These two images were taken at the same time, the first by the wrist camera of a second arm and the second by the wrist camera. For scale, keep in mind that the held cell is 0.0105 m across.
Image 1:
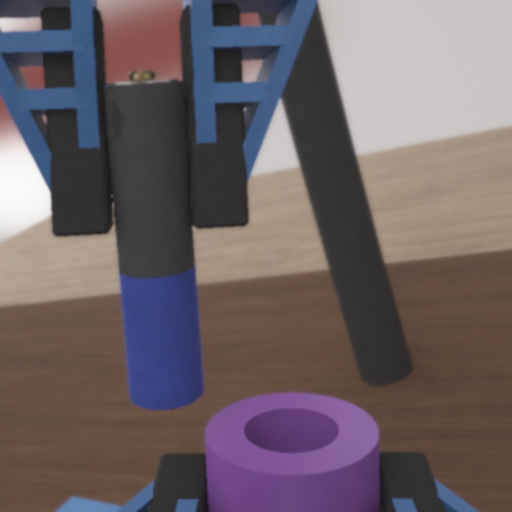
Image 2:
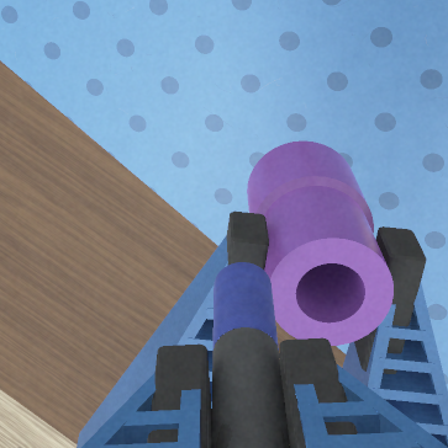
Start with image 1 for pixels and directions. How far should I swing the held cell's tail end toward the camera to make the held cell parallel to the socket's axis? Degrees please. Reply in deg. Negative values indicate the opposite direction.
-1
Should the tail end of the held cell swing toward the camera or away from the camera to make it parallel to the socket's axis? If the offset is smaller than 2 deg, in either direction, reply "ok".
ok
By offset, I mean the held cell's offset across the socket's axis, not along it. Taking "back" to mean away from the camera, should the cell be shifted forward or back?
forward
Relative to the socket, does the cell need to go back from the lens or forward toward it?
Forward toward the lens, 3.7 mm.
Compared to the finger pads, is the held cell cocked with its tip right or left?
Right
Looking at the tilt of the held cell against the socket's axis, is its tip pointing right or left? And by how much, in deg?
Right, 1 deg
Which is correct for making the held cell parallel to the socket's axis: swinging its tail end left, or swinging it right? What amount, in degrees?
Right, 1 deg
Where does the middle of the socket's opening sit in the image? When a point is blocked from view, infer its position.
[291, 429]
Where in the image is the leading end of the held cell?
[167, 394]
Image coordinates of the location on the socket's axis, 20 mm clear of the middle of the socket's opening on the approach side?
[286, 287]
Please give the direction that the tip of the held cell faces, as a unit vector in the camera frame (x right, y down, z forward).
[0.06, 0.99, 0.15]
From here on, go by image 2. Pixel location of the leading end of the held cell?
[242, 285]
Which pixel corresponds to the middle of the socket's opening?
[330, 293]
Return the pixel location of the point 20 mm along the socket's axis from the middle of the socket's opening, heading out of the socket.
[351, 365]
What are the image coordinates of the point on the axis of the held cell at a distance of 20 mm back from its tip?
[246, 361]
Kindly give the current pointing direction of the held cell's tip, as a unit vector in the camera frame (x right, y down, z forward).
[0.05, -0.31, 0.95]
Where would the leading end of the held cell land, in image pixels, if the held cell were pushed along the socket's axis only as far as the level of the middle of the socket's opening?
[241, 273]
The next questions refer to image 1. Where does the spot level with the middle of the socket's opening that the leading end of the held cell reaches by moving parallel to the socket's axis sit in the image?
[168, 423]
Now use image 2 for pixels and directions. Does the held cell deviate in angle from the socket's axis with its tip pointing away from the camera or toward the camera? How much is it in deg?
Toward, 1 deg
